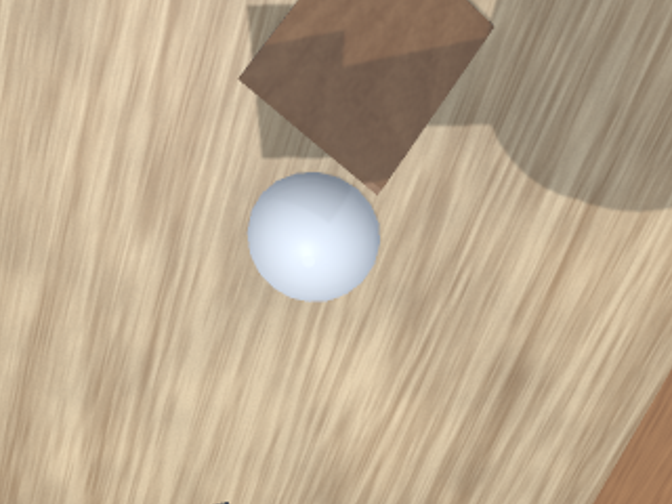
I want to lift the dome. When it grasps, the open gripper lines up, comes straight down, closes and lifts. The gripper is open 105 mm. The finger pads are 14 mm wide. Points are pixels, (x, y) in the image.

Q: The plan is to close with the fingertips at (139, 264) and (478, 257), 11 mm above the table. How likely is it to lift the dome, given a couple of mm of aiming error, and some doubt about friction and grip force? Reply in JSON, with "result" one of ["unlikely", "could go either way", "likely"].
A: {"result": "could go either way"}
